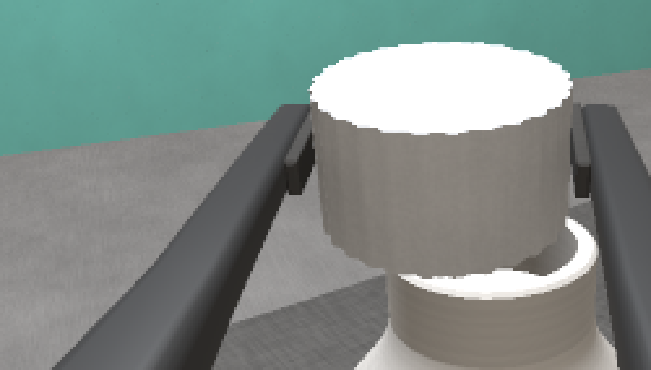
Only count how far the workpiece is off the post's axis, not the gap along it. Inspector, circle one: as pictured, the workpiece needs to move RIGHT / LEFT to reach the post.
Right
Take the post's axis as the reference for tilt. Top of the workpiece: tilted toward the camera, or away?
Toward
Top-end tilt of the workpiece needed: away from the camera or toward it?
The top end needs tilting 6° away from the camera.
